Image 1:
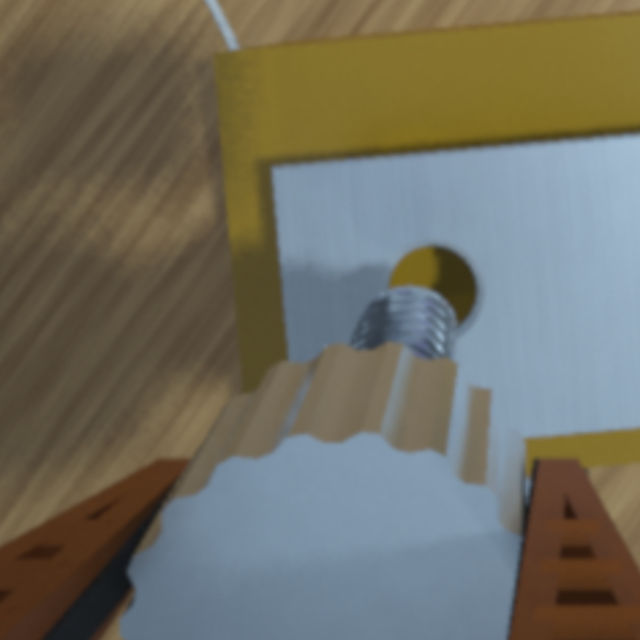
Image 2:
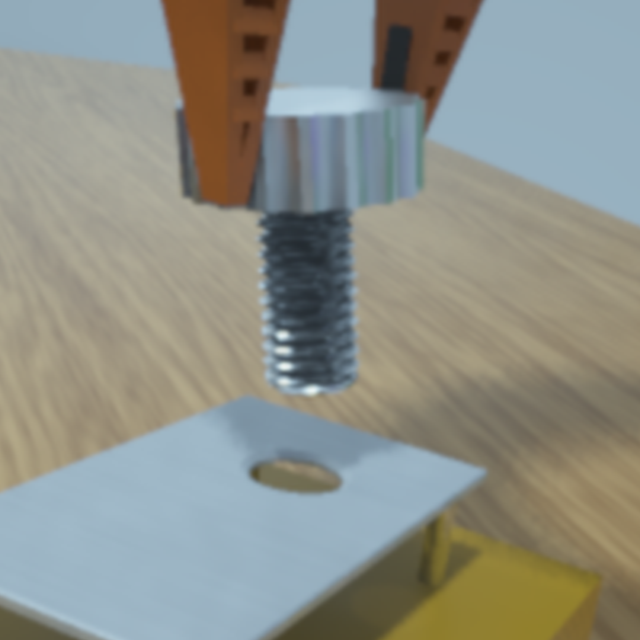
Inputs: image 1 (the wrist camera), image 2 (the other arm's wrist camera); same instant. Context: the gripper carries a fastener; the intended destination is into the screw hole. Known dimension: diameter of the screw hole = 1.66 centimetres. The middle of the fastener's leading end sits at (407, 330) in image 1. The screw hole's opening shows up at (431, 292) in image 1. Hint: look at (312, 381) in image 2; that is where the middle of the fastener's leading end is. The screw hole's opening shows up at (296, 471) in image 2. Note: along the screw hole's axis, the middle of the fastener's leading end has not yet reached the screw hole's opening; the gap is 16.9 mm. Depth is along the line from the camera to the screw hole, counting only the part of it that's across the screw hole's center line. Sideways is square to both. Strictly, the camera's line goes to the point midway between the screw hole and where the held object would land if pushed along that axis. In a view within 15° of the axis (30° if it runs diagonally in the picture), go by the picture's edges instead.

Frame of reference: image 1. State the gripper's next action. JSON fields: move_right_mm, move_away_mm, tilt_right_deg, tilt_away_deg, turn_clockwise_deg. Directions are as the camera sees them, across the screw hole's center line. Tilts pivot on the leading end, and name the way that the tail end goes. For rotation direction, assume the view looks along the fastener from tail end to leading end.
{"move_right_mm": 0.3, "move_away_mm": 1.0, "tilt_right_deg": -9, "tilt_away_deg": -3, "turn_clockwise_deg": 0}
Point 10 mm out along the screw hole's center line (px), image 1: (417, 317)
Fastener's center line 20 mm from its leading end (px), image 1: (384, 420)
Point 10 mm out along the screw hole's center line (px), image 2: (303, 417)
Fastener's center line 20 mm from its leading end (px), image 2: (307, 264)
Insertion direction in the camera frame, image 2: [-0.16, 0.94, 0.31]
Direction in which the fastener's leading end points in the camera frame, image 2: [0.01, 0.94, 0.34]
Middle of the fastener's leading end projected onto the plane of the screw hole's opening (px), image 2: (300, 473)
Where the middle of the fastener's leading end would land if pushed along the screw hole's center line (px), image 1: (432, 287)
